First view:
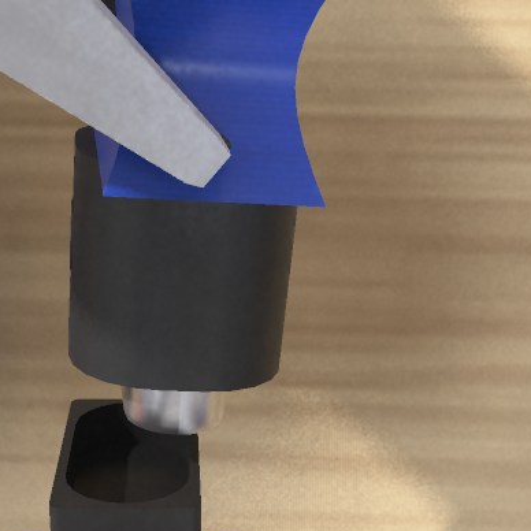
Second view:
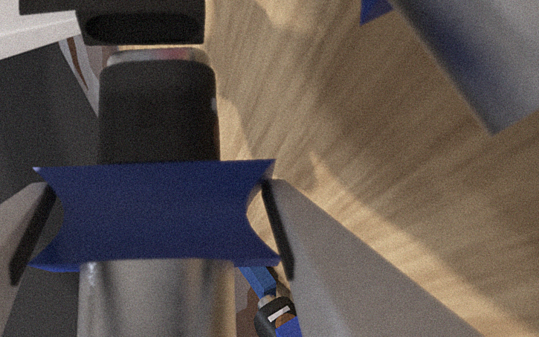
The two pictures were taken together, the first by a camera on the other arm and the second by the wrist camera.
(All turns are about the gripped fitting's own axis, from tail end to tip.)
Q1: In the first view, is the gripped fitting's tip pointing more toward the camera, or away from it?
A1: Away
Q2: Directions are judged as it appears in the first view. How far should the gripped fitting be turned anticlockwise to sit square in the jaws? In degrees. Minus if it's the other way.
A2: -5.2
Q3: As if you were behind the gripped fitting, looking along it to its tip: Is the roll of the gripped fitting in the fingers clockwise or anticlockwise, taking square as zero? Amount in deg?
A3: Anticlockwise, 5.2°
